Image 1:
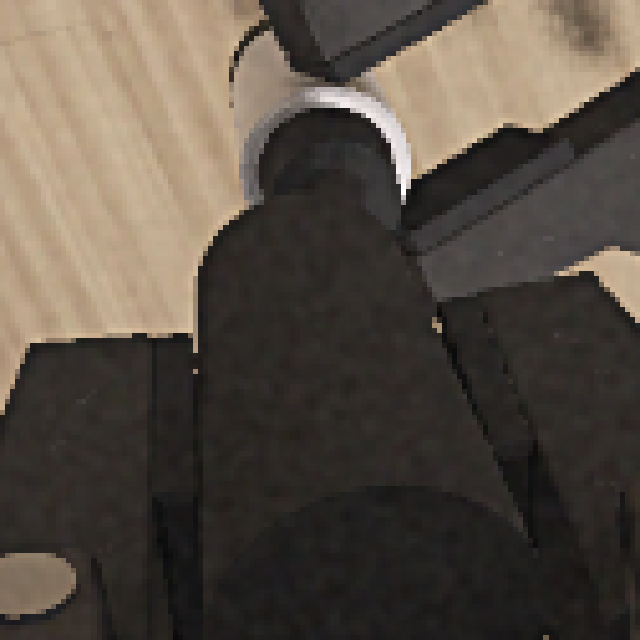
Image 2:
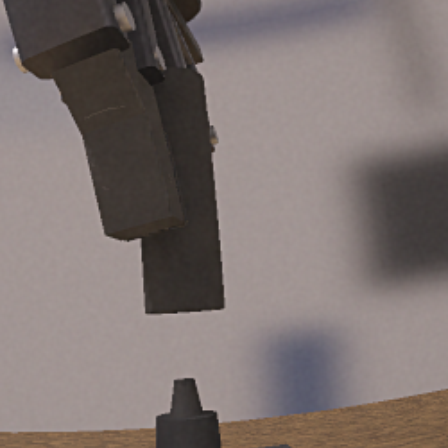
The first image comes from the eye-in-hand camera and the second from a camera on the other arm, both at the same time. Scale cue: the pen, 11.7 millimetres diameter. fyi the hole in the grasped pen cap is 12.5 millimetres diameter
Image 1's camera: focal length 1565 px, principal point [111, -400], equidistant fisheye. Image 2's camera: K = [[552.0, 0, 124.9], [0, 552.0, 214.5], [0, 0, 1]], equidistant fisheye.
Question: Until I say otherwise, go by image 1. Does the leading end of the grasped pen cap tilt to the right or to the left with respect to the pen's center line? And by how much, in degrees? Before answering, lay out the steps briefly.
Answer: Leading end at [301, 291]
30 mm back along its center line: [346, 487]
If it were straight, that would be at [338, 496]
The difference has a component of 9.6 px to the right
At about 20.35 px/mm, that's 9.6 / 20.35 = 0.5 mm
Its tail end leans asin(0.5 / 30) = 1° that way, so its leading end points to the left
=> 1 deg left
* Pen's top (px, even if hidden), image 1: [342, 229]
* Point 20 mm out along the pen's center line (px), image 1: [371, 328]
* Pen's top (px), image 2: [184, 379]
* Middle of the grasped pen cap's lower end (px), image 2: [185, 312]
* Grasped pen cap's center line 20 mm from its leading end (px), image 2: [177, 202]
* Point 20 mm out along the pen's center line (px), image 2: [175, 264]
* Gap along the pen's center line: 11.8 mm
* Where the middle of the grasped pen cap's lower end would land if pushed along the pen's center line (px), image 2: [189, 377]
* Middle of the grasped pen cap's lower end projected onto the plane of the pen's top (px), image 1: [291, 236]
